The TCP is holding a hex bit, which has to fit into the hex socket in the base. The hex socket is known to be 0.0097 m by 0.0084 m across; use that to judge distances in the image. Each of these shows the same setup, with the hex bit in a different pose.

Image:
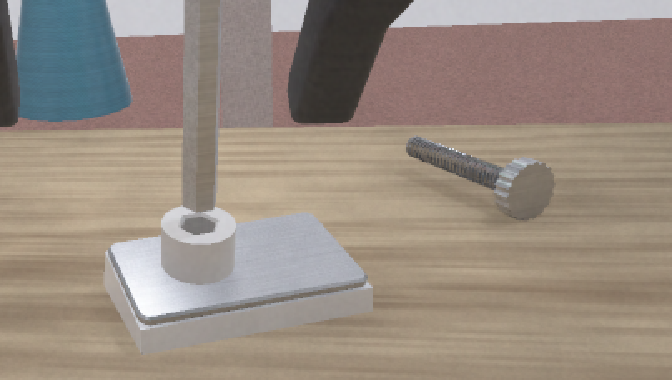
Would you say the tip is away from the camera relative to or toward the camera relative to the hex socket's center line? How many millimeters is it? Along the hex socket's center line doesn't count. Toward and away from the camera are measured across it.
0 mm
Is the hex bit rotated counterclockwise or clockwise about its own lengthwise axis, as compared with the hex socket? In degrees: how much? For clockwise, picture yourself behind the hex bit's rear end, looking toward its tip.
0.0°
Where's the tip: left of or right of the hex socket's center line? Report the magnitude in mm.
0 mm
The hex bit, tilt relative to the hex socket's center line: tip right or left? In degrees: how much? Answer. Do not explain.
right, 0.2°
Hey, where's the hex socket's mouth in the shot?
(198, 223)

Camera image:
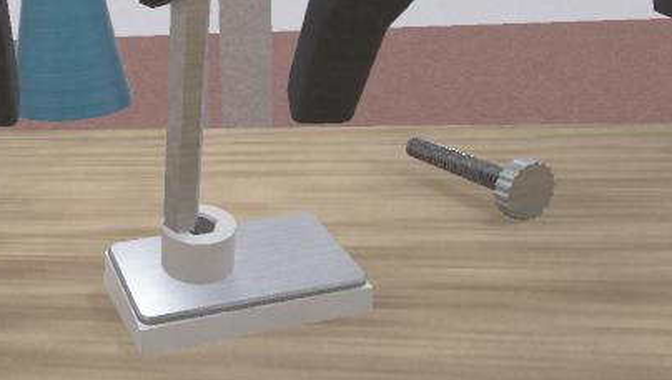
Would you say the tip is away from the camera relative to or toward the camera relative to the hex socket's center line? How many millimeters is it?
toward, 2 mm
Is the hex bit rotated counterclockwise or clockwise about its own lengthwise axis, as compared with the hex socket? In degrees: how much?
clockwise, 0.2°
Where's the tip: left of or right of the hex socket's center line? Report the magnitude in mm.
left, 5 mm
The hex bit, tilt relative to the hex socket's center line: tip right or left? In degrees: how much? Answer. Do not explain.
left, 1.6°
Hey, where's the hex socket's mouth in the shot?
(198, 223)

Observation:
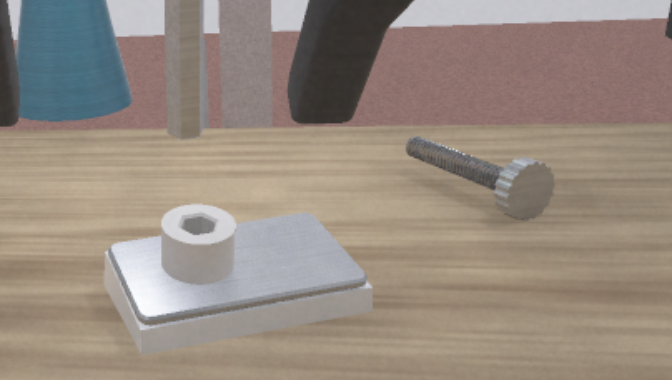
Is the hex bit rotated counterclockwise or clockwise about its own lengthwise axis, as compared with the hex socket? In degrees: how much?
clockwise, 1.9°
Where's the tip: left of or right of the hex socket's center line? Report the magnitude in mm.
left, 4 mm
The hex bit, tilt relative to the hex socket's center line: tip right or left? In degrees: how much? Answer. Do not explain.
right, 1.3°
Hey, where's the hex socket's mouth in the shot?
(198, 223)

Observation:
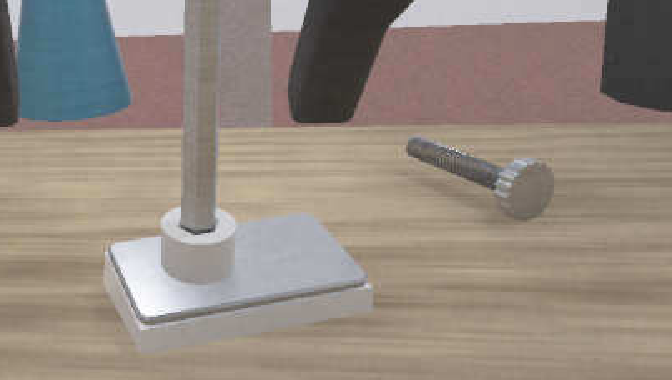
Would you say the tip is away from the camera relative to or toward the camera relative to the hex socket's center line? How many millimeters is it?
0 mm
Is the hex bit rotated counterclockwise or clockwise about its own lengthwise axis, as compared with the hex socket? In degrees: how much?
0.0°
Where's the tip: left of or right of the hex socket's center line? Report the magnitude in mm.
0 mm
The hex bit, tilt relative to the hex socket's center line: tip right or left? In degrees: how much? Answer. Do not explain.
0.0°
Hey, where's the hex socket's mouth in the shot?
(198, 223)

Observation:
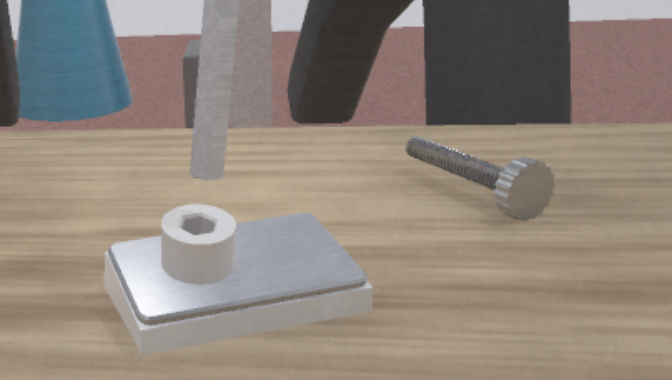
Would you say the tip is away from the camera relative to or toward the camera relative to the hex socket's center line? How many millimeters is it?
away, 5 mm
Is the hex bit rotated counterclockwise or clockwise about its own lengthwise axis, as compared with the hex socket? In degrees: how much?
counterclockwise, 16.3°
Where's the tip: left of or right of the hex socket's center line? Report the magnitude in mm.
right, 2 mm
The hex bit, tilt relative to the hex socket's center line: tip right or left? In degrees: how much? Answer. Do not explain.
left, 3.3°
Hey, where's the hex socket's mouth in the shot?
(198, 223)

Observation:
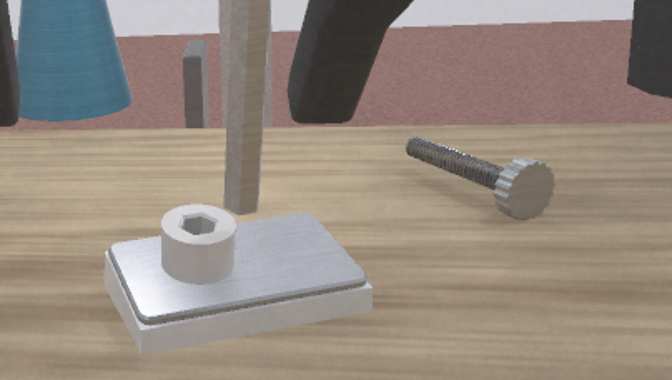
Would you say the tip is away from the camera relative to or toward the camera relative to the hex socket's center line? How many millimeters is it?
toward, 5 mm
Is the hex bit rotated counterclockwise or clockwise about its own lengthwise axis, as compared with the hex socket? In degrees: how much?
counterclockwise, 0.9°
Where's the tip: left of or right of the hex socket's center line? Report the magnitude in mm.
right, 11 mm
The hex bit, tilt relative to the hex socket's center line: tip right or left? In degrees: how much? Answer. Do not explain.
right, 0.1°
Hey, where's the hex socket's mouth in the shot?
(198, 223)

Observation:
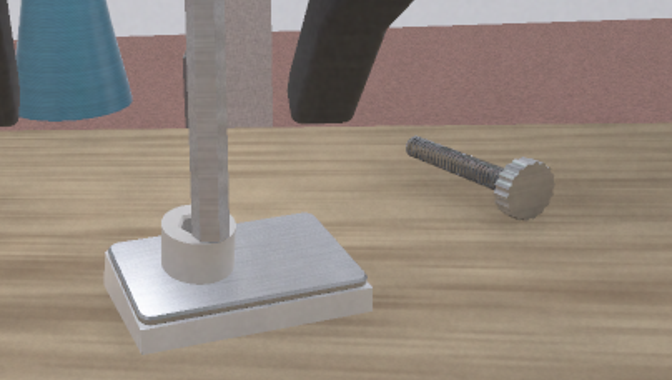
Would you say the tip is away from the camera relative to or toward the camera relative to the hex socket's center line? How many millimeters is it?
toward, 8 mm
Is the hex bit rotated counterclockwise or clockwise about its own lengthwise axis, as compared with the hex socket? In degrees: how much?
clockwise, 23.2°
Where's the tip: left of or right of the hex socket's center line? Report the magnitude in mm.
right, 3 mm
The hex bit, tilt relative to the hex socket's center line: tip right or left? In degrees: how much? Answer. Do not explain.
right, 3.0°
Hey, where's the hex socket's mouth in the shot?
(198, 223)

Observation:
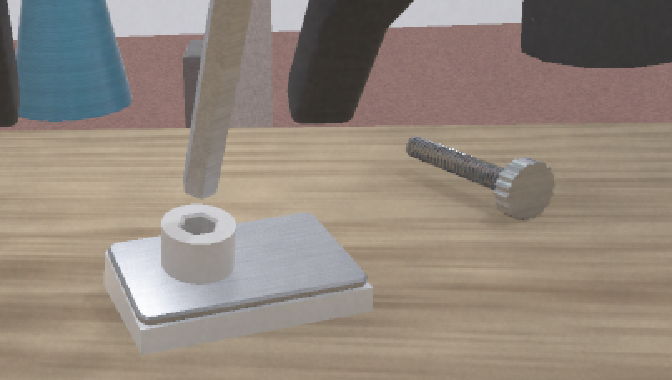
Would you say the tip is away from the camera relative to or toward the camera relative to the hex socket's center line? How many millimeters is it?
0 mm
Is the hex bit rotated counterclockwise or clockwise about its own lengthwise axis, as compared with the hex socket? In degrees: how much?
counterclockwise, 17.4°
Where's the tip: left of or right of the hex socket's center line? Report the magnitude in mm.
0 mm
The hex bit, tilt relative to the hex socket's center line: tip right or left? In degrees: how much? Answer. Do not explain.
left, 5.8°
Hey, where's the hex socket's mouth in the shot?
(198, 223)
